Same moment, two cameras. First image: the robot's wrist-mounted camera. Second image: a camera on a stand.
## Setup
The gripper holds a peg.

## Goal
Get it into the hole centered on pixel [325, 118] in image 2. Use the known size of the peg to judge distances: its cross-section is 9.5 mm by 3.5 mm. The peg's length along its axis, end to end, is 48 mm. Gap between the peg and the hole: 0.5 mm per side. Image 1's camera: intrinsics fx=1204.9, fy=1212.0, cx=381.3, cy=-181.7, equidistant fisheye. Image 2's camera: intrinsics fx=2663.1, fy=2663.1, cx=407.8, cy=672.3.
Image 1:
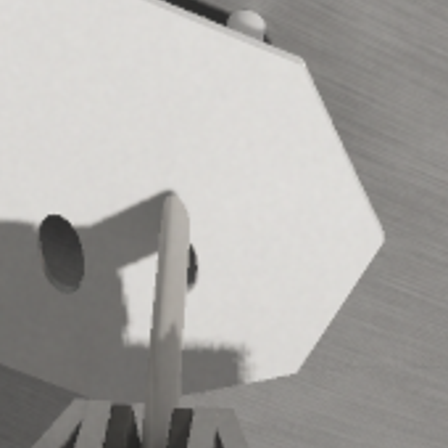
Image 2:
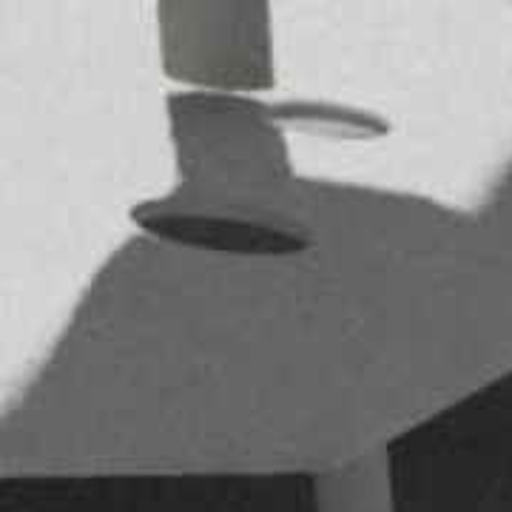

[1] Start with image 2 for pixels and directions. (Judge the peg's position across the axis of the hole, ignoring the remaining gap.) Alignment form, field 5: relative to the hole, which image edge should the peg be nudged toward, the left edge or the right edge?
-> Right edge

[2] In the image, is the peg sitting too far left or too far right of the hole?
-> Left

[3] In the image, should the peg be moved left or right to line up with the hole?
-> Right

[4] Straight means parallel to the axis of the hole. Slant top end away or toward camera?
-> toward

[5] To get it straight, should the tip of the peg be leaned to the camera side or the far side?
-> Lean it 4° to the far side.

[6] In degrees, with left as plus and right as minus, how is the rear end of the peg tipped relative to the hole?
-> -2°

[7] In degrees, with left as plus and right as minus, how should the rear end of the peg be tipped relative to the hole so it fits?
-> +2°

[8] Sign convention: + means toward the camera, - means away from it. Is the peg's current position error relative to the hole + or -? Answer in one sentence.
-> The error is -.
